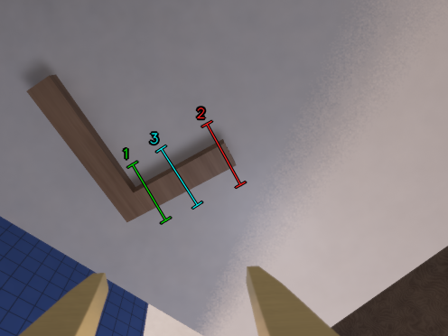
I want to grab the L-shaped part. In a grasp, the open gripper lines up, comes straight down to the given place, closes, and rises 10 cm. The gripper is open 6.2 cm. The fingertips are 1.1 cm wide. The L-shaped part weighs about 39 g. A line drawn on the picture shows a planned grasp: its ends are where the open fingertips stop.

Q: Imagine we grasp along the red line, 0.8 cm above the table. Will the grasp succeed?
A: Yes.
